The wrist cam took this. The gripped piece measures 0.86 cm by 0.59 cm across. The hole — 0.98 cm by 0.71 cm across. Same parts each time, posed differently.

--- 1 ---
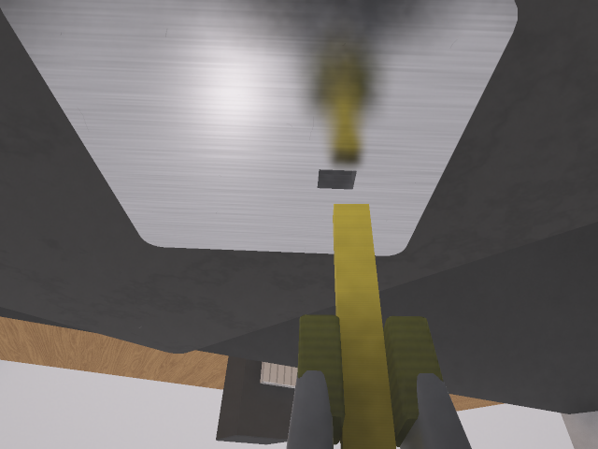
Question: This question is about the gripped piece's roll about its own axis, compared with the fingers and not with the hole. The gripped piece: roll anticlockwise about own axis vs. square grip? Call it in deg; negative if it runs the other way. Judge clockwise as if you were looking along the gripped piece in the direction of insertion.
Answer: 0.0
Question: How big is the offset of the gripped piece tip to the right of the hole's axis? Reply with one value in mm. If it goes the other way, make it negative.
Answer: 3
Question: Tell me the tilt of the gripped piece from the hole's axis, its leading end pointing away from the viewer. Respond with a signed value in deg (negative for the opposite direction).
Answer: -2.6
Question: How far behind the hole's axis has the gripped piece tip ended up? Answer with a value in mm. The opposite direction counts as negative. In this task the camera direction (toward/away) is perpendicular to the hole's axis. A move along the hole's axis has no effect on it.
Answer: 2
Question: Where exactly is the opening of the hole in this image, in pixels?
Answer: (336, 179)
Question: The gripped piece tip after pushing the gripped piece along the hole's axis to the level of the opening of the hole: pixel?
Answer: (348, 183)
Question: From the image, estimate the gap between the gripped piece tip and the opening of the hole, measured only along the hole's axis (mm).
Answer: 10 mm

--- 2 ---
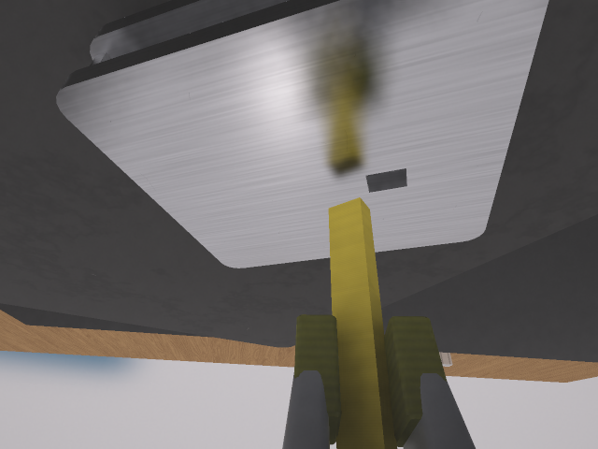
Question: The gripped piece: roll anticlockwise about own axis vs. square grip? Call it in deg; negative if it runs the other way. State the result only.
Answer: 31.3
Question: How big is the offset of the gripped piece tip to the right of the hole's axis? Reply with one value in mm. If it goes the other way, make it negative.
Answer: -10
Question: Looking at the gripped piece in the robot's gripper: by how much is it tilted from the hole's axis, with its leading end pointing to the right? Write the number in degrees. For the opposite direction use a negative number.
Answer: -0.1
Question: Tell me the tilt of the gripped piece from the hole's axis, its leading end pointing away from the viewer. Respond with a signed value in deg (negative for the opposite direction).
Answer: -0.7
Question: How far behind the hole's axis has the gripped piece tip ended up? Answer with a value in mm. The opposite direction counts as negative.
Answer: 0
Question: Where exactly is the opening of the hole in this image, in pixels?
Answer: (386, 181)
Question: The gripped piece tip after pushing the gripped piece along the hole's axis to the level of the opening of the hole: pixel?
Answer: (347, 186)
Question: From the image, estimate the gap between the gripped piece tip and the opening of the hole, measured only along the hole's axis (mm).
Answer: 7 mm

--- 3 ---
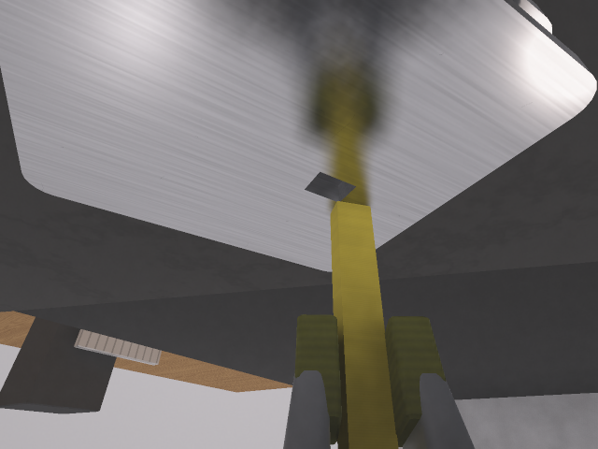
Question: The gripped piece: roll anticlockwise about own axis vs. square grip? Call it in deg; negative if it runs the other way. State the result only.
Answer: -14.6
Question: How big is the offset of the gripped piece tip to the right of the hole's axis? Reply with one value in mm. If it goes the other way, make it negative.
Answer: 4
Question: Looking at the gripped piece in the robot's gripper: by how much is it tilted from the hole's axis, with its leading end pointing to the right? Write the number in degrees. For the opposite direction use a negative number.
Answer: -0.1
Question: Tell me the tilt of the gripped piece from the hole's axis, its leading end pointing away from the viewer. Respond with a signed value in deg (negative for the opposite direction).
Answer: -0.2
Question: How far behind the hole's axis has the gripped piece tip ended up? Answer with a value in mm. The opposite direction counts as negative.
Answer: 9
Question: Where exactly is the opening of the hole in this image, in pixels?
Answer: (330, 188)
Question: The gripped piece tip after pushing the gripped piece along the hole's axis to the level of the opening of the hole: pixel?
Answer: (349, 209)
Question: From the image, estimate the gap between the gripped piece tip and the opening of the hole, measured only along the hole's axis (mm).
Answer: 0 mm

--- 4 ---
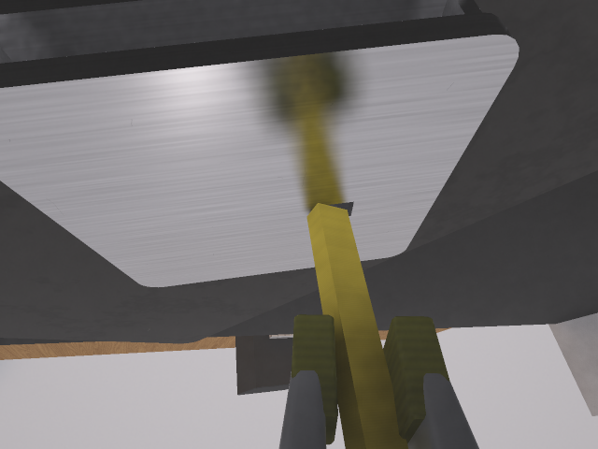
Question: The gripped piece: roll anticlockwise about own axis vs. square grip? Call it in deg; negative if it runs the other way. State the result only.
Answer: -28.9
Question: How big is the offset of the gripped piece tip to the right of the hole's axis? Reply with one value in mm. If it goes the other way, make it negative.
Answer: -2
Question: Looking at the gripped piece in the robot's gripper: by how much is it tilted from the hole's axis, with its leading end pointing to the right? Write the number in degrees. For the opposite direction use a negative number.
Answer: -0.8
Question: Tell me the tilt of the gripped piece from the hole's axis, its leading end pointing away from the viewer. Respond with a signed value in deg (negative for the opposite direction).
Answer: 6.7
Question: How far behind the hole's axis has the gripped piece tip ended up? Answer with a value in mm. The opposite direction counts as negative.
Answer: -1
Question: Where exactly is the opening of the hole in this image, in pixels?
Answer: (333, 211)
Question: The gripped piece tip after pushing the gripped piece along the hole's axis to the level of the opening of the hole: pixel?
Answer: (326, 210)
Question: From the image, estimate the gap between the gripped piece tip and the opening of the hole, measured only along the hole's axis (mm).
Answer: 1 mm
